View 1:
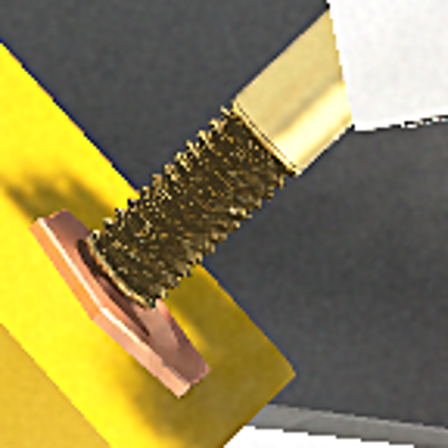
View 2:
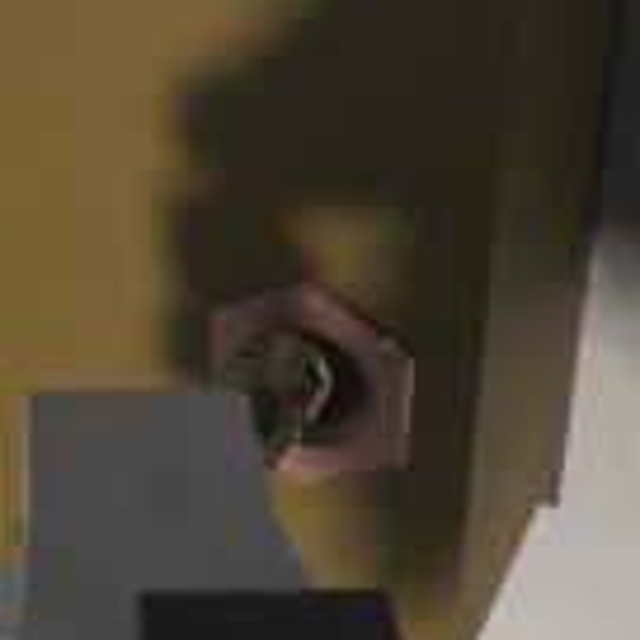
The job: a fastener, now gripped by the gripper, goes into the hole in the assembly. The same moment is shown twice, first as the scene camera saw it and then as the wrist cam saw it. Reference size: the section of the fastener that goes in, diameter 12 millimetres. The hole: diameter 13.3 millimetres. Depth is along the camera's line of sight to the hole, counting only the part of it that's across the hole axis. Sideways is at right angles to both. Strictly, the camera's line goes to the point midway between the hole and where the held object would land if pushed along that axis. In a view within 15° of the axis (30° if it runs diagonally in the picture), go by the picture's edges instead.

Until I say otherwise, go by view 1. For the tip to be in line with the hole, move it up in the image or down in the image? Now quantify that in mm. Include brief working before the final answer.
Tip at [117, 275], hole at [127, 294]
Gap along the axis ≈ 0.3 mm
Pushed straight in, it lands at [115, 277]
Its miss has a component of 20.7 px up in the image
Scale that way ≈ 8.55 px/mm
Offset = 20.7 / 8.55 = 2.4 mm
So: Down, 2.4 mm
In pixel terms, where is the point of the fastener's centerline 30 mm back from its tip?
[301, 102]
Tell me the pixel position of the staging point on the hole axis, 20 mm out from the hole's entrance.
[250, 179]
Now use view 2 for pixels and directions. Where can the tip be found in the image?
[285, 370]
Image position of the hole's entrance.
[304, 388]
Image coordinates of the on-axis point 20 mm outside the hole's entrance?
[238, 476]
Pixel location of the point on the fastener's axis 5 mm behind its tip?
[269, 390]
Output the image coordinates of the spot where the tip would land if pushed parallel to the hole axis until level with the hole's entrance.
[285, 369]
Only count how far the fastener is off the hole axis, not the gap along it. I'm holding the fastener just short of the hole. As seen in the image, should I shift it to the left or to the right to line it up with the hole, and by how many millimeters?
To the right, 3.2 mm
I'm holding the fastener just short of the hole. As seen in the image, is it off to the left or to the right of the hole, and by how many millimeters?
To the left, 3.2 mm
